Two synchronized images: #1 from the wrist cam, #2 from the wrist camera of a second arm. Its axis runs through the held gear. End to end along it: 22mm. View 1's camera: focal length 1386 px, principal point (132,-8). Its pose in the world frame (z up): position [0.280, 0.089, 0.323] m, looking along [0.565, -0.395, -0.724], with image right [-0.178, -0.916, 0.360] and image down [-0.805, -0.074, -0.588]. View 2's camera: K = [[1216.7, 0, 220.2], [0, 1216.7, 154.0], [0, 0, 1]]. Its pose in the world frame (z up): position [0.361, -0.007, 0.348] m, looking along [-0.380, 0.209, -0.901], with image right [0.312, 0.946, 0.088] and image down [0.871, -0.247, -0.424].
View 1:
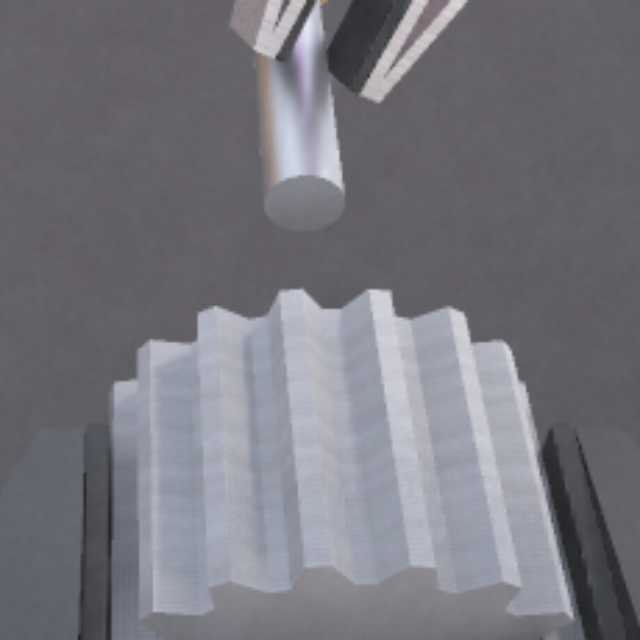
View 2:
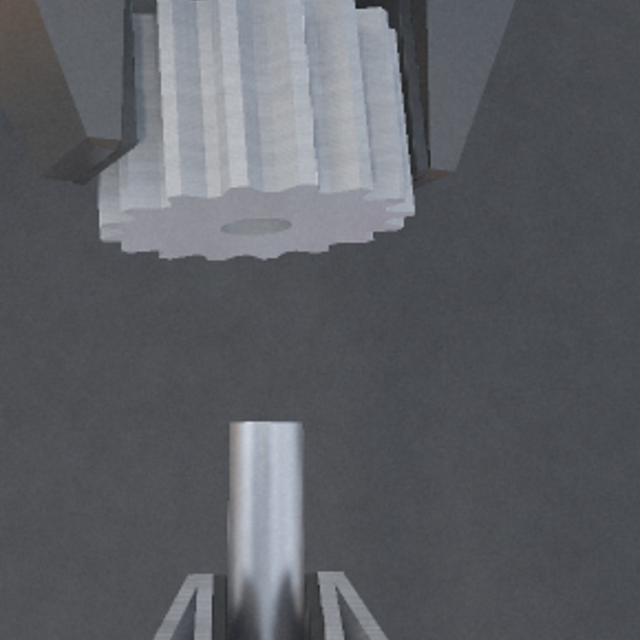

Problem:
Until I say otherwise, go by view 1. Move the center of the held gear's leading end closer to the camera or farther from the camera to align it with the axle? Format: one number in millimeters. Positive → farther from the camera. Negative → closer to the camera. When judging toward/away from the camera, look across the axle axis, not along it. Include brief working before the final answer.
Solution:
View 1: leading end at (314,410), axle at (304,203)
View 2: leading end at (256,227), axle at (265,422)
Let g be the gap along the axis, d the offset away from view 1's camera, and s the offset to the right in view 1
s ≈ -0.9 mm
In view 1 it looks 17.9 mm out along the axis: 0.72 g + 0.69 d = 17.9
In view 2 it looks 22.0 mm out along the axis: 1.0 g - 0.01 d + 0.01 s = 22.0
Solving: g = 22.0 mm, d = 2.9 mm
Answer: -2.9
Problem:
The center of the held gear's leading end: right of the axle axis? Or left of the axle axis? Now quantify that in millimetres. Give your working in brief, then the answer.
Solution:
Leading end at (314,410), axle at (304,203)
Gap along the axis ≈ 22.0 mm
Pushed straight on, it lands at (297,224)
Its miss has a component of 8.6 px left
Scale that way ≈ 10.1 px/mm
Offset = 8.6 / 10.1 = 0.9 mm
Answer: 0.9 mm left
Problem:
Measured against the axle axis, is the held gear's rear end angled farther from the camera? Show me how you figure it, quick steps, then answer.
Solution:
If it were straight, the held gear would be seen about 54° from end-on
It's seen about 59° from end-on
Its rear end leans 59 - 54 = 5° farther from the camera, so its leading end points closer to the camera
Answer: Yes
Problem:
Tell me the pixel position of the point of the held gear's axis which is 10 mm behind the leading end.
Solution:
(326,519)
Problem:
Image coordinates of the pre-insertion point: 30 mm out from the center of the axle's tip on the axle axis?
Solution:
(330,471)
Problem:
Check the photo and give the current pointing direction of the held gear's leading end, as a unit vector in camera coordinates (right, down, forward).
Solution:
[0.00, -0.67, 0.74]
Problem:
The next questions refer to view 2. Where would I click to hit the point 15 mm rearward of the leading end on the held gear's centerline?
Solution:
(247,103)
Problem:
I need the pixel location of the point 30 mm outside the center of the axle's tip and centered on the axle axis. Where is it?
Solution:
(264,153)
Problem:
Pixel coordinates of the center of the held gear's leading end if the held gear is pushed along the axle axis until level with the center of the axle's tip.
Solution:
(256,423)
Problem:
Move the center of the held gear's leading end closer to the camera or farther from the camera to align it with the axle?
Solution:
Closer
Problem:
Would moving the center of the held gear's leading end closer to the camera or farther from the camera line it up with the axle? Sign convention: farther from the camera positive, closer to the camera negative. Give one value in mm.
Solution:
-2.8
